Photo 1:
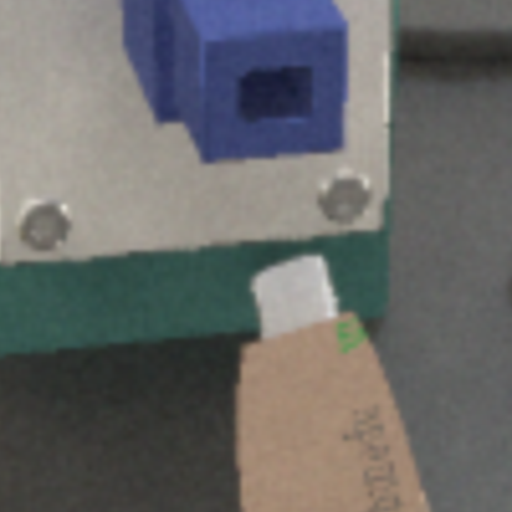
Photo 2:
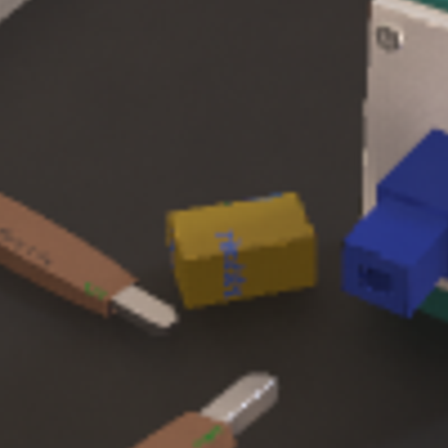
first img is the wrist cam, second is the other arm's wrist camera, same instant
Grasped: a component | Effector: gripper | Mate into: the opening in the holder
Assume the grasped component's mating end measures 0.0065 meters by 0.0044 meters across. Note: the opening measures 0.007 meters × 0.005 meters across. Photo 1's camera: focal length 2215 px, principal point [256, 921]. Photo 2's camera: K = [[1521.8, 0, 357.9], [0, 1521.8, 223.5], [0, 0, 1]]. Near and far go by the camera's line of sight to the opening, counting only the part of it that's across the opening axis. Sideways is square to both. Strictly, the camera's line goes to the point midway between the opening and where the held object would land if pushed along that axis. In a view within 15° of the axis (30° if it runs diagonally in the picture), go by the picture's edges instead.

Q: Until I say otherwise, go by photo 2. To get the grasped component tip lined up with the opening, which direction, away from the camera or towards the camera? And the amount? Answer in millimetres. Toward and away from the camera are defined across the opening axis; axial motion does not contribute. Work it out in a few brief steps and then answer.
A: Photo 2: tip at [270, 380], opening at [374, 280]
Photo 1: tip at [290, 274], opening at [275, 96]
Let g be the gap along the axis, d the offset away from photo 2's camera, and s the offset to the right in photo 2
s ≈ -1.7 mm
In photo 2 it looks 25.9 mm out along the axis: 0.74 g + 0.67 d = 25.9
In photo 1 it looks -6.5 mm across the axis (right is positive): -0.84 d + 0.54 s = -6.5
Solving: g = 29.0 mm, d = 6.6 mm
So: towards, 6.6 mm

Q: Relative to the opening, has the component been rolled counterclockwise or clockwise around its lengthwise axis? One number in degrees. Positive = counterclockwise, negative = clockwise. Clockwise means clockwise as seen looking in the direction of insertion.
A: 17
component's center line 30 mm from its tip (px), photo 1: [322, 436]
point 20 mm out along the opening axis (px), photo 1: [320, 177]
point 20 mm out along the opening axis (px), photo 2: [319, 341]
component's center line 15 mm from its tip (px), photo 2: [213, 427]
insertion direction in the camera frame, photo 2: [0.51, -0.53, 0.68]
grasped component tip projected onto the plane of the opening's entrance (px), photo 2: [352, 290]
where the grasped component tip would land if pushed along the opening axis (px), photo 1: [229, 149]

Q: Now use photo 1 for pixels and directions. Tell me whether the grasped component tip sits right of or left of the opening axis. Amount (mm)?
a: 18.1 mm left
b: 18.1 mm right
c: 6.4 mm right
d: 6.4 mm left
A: d

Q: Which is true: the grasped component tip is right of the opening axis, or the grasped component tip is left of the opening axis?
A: left
